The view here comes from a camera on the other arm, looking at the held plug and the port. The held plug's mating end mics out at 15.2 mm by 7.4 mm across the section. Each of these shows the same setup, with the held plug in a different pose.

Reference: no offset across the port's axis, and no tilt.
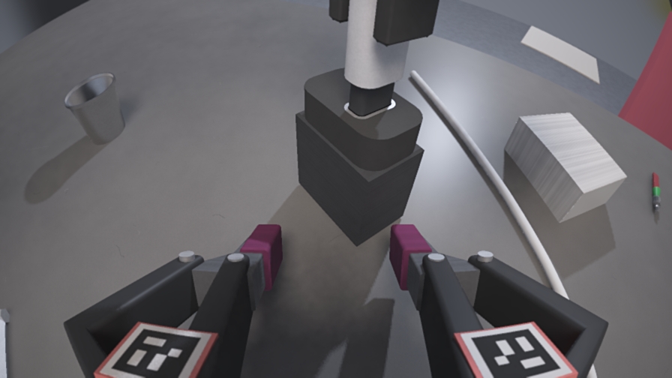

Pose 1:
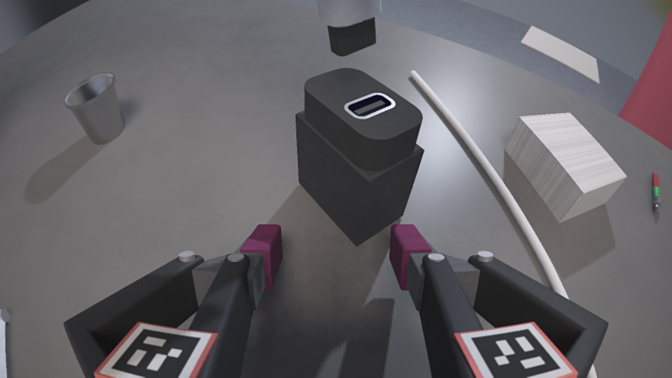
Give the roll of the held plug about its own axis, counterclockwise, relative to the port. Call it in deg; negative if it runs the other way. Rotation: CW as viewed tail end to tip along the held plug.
-4
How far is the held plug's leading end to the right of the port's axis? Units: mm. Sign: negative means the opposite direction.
-7.5
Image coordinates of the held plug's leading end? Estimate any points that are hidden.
(353, 46)
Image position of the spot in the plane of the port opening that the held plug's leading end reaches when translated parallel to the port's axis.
(350, 89)
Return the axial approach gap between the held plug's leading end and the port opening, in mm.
17.0

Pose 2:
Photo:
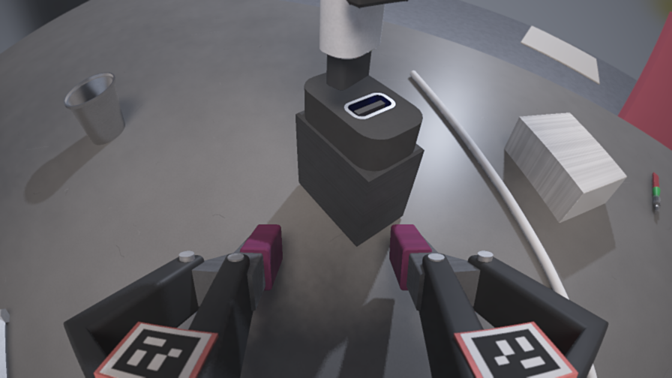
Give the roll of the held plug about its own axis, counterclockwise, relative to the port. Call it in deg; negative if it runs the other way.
14
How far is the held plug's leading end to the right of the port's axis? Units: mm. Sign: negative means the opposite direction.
-8.0
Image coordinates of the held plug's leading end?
(348, 78)
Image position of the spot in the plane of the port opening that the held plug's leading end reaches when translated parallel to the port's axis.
(345, 106)
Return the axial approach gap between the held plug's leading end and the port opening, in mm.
10.7

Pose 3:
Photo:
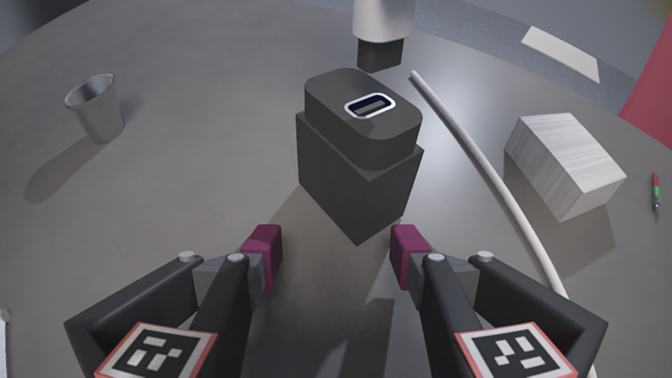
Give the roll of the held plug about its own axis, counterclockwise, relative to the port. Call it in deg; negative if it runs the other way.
-2
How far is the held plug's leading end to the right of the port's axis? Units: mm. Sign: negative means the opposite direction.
1.1
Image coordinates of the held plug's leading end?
(379, 64)
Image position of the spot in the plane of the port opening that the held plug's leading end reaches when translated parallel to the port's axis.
(374, 96)
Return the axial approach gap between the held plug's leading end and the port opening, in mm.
12.8

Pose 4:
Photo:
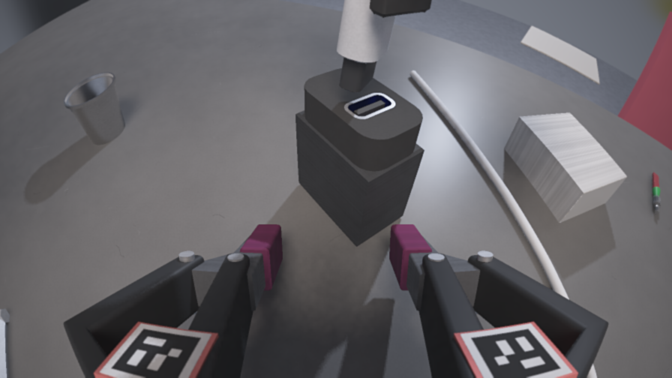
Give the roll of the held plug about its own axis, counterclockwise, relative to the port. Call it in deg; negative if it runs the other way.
27
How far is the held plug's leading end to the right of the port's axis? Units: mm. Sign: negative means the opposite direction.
-5.4
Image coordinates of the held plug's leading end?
(356, 81)
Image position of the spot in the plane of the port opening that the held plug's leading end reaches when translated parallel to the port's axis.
(354, 99)
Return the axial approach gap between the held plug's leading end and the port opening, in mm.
7.1

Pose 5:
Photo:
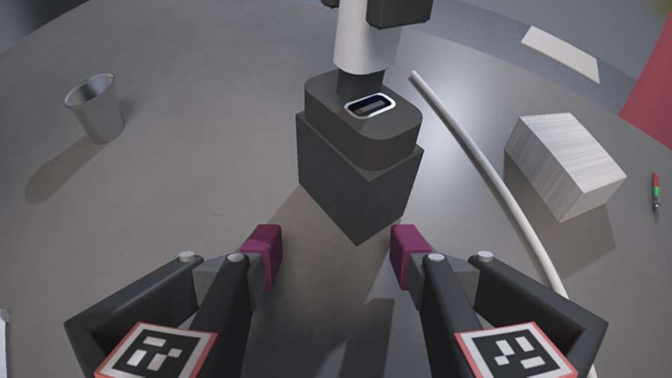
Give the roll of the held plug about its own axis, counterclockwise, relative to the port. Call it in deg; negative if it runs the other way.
-1
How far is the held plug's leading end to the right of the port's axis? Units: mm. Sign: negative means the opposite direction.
-4.4
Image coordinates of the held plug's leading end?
(358, 92)
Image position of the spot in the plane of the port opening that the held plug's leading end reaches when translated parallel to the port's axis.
(357, 104)
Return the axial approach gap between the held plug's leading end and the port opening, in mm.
4.8

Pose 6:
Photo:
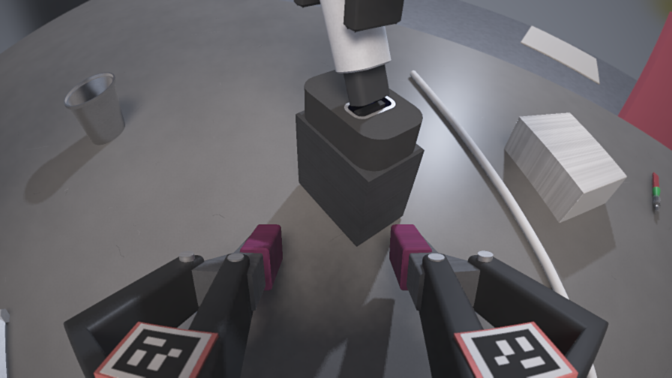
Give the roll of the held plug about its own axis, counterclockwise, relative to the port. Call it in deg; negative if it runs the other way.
9
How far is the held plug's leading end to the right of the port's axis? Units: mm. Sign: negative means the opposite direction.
-0.2
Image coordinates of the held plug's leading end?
(370, 99)
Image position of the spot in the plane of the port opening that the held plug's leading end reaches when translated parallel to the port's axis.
(369, 104)
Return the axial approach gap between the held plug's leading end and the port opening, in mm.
2.1
